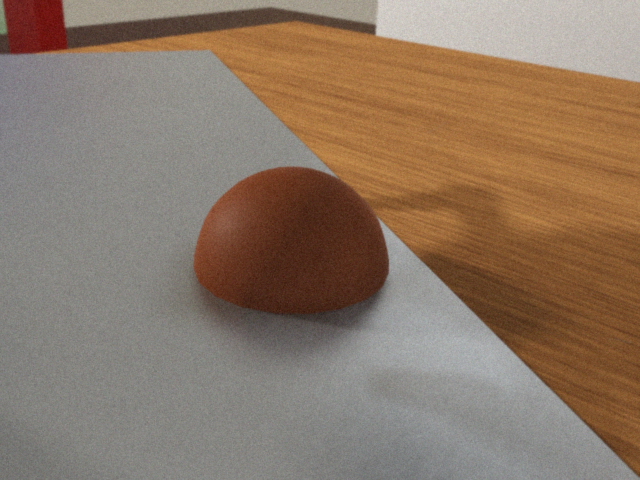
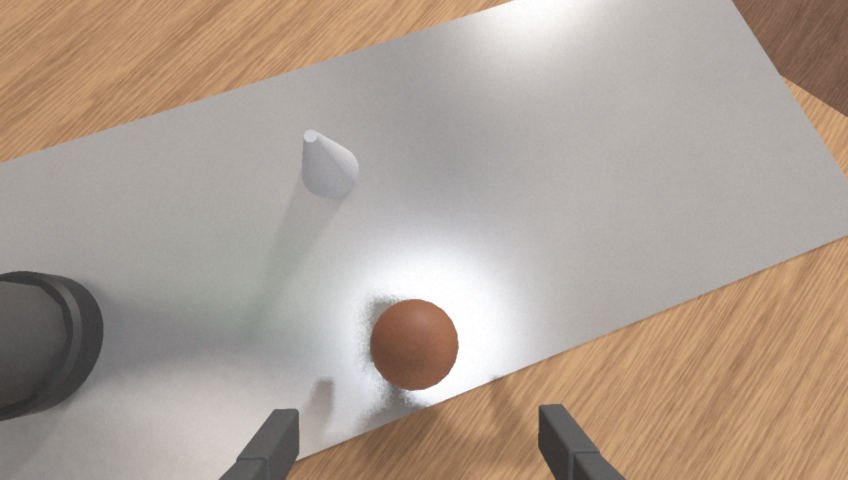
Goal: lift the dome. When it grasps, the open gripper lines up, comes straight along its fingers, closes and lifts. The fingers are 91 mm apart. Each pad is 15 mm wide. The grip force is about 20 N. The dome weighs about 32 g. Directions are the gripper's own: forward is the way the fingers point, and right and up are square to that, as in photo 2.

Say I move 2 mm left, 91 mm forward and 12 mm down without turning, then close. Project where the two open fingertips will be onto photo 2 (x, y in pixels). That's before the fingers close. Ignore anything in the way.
(341, 372) and (488, 370)

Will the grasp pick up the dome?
No
